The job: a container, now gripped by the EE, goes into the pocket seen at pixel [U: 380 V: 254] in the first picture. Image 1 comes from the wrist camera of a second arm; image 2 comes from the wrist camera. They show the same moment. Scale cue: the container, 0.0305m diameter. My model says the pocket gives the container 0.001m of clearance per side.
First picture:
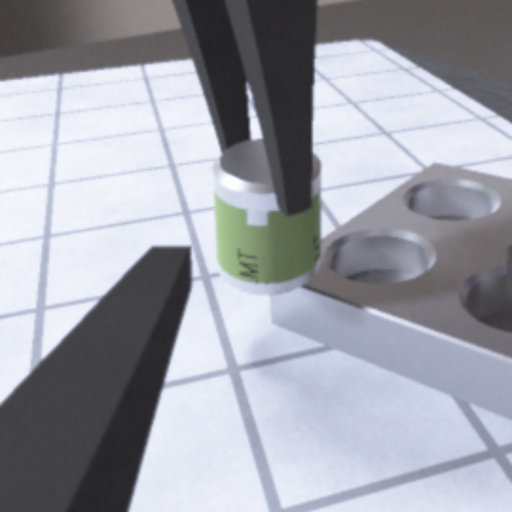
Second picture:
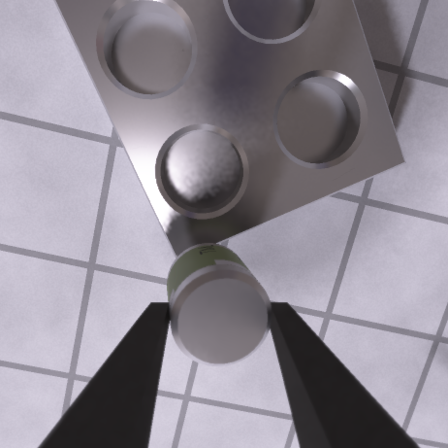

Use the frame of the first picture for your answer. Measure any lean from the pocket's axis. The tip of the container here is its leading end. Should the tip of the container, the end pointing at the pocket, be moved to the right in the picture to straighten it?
Yes
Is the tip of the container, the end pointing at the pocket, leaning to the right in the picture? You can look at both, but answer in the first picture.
No
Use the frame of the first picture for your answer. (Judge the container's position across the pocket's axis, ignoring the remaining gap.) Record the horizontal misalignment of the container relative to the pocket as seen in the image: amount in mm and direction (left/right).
34.8 mm left
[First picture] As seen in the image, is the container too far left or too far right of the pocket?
Too far left
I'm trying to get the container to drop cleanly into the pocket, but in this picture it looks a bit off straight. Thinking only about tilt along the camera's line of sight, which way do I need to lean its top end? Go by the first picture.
Away from the camera
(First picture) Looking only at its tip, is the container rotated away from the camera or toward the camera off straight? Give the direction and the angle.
Away from the camera, 6.4°
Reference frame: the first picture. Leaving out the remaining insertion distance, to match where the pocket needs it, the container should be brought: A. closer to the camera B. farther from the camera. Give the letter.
B
